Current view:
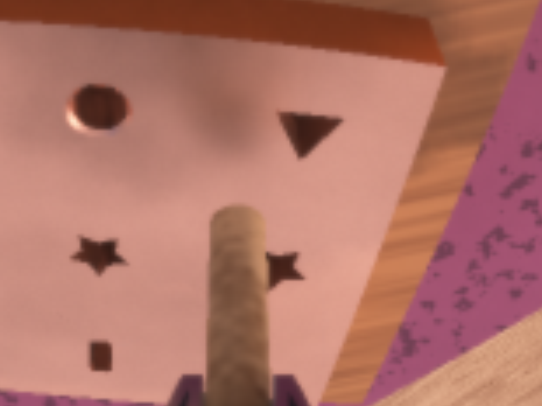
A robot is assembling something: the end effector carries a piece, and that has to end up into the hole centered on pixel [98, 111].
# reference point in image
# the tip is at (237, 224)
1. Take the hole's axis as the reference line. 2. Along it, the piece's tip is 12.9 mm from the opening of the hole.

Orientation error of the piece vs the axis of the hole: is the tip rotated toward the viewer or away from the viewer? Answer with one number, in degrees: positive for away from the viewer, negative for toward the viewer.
0
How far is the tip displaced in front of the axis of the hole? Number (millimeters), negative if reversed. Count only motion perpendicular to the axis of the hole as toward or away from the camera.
-13
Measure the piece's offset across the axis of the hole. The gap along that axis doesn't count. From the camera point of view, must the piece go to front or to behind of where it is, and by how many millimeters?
To front, 13 mm
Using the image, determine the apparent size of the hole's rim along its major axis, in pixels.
57 px
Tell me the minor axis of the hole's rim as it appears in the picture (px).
44 px
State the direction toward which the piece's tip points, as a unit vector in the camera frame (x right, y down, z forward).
[0.00, -0.75, 0.66]
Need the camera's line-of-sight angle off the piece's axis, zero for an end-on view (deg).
46°
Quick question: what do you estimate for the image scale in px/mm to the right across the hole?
5.4
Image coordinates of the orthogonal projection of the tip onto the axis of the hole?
(89, 157)
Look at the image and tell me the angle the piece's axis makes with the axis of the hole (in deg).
0°
